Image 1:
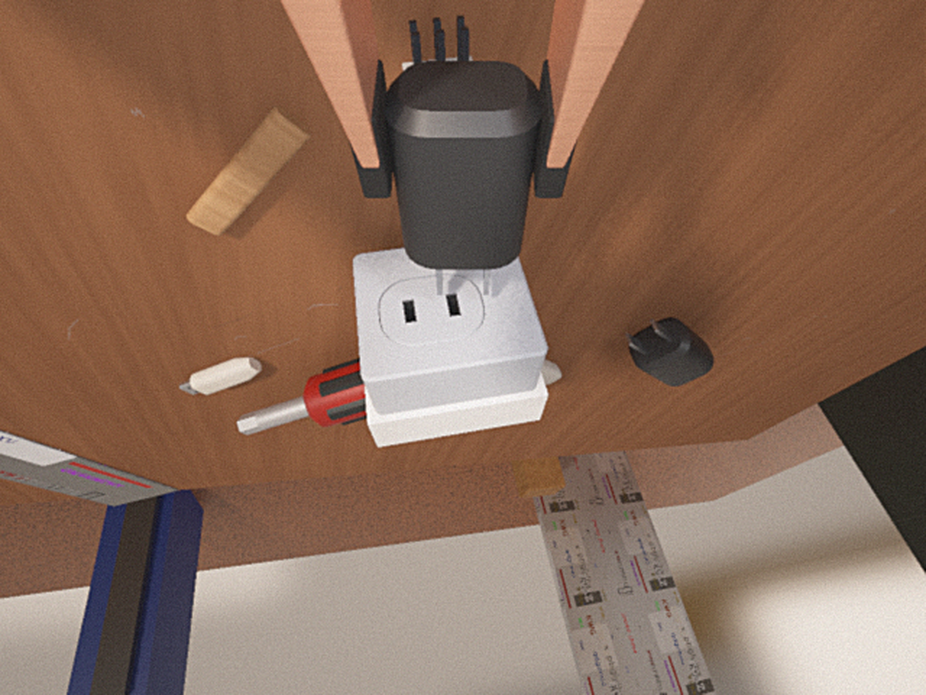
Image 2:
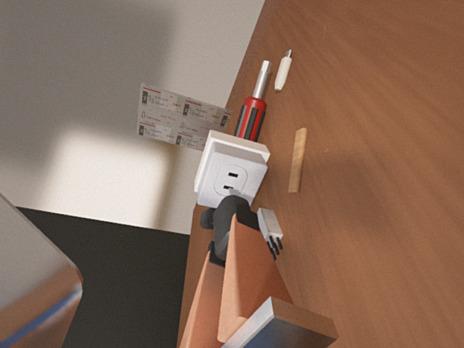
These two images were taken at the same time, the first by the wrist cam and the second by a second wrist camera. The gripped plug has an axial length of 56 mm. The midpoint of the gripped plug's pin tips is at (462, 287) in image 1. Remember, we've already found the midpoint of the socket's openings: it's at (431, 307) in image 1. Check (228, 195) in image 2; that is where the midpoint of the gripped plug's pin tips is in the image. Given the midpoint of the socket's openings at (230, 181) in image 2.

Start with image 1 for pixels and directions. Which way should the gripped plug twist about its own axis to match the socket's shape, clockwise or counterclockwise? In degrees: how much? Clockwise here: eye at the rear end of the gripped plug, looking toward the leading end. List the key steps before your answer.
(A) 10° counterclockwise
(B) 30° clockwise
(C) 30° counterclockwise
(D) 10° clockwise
Across its leading end, its midline runs from (437, 287) to (488, 287)
Matched to the socket, that would run from (437, 291) to (487, 284)
So it's rolled about 10° clockwise
So: A
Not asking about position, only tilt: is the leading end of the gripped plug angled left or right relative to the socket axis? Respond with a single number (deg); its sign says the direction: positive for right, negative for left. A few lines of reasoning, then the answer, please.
Leading end at (462, 287)
50 mm back along its center line: (462, 118)
If it were straight, that would be at (462, 118)
The difference has a component of 0.0 px right
At about 5.29 px/mm, that's 0.0 / 5.29 = 0.0 mm
Its rear end leans asin(0.0 / 50) = 0° that way
So: 0
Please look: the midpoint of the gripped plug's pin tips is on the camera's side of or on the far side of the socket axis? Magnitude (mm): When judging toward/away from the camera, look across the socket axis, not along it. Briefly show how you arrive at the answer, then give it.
Image 1: leading end at (462, 287), socket at (431, 307)
Image 2: leading end at (228, 195), socket at (230, 181)
Let g be the gap along the axis, d the offset away from image 1's camera, and s the offset to the right in image 1
s ≈ 9.2 mm
In image 1 it looks 4.8 mm out along the axis: 0.6 g + 0.8 d - 0.05 s = 4.8
In image 2 it looks -3.8 mm across the axis (right is positive): 0.82 d - 0.57 s = -3.8
Solving: g = 6.4 mm, d = 1.8 mm
So: 1.8 mm to the far side
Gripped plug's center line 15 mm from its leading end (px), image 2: (230, 207)
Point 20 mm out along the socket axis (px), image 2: (233, 195)
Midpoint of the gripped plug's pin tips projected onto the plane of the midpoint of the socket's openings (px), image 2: (227, 190)
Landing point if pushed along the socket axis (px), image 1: (462, 301)
